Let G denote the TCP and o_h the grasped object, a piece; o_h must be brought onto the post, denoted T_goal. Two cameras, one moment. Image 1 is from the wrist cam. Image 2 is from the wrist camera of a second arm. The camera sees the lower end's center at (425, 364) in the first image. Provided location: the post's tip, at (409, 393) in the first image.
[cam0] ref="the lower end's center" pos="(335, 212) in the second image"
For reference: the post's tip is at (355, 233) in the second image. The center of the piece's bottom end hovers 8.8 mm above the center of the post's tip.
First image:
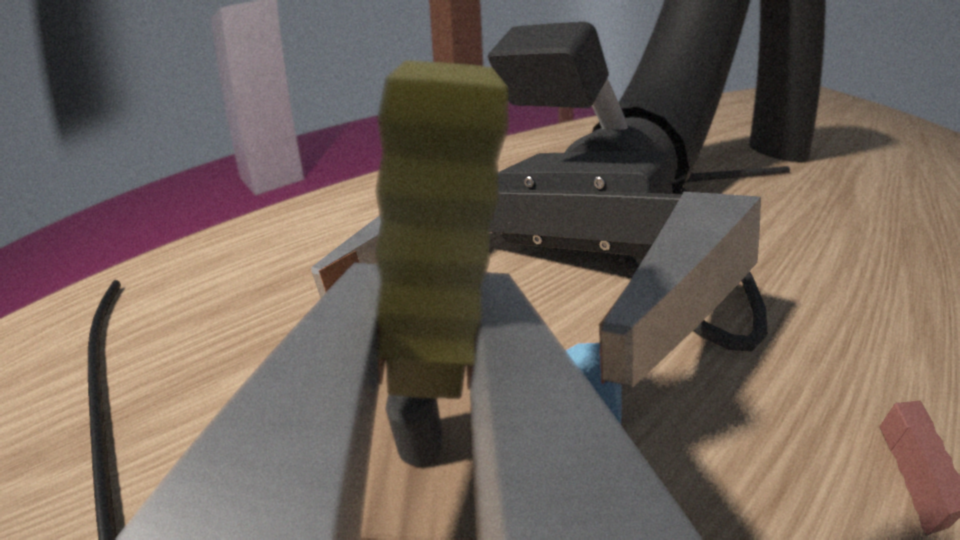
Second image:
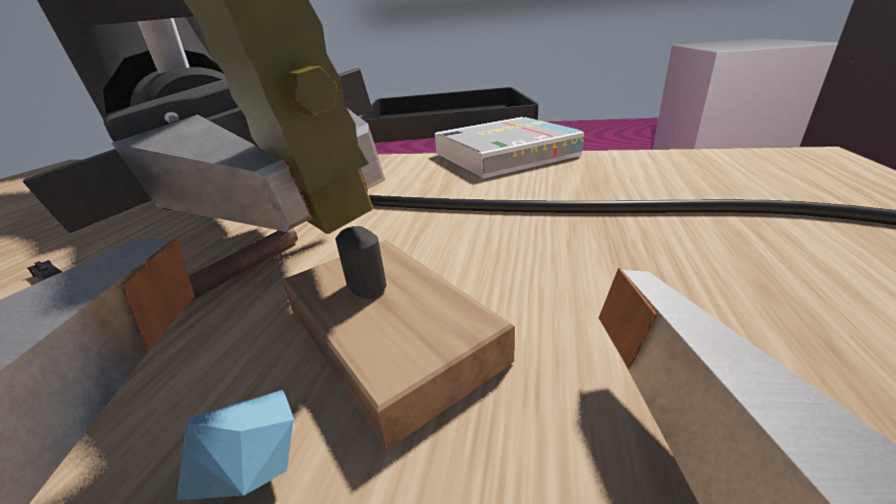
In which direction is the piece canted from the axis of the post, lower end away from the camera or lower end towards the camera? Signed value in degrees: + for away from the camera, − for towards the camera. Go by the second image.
3.0
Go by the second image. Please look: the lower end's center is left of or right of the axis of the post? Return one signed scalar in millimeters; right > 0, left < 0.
-4.4
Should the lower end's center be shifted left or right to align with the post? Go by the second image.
Right
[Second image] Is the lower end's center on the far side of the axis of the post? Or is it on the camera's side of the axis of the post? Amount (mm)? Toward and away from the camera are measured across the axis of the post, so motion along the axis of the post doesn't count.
Camera's side, 2.0 mm
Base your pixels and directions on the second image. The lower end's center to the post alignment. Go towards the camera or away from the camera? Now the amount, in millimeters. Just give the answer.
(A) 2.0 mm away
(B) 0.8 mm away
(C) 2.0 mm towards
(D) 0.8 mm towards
A
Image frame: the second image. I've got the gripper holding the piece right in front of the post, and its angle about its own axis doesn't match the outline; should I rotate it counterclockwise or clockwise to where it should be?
Rotate it 3.9° clockwise.
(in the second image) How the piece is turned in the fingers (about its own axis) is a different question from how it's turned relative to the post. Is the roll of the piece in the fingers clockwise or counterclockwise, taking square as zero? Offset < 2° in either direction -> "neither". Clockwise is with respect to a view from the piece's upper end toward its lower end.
neither
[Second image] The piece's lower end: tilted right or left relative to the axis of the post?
Right
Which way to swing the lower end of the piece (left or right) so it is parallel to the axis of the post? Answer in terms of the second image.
Left
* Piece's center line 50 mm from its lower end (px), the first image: (441, 139)
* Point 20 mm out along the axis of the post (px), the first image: (396, 326)
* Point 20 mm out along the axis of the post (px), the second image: (341, 171)
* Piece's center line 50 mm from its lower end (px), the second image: (253, 18)
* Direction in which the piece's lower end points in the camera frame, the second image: [0.20, 0.80, 0.56]
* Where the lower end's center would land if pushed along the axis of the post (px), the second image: (341, 239)
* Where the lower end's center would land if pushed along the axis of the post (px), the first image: (430, 391)
